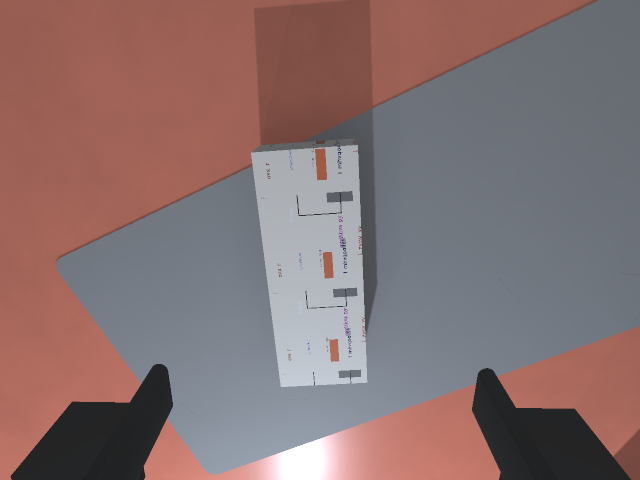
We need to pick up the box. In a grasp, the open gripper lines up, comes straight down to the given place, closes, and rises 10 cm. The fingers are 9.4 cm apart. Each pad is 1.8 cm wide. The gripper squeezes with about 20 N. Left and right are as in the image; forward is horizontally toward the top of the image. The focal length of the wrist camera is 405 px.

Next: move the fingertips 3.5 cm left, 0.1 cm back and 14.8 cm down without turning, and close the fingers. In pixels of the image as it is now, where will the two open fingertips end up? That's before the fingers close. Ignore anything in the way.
[200, 234] and [342, 235]

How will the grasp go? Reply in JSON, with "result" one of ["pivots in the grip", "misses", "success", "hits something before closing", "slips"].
{"result": "hits something before closing"}
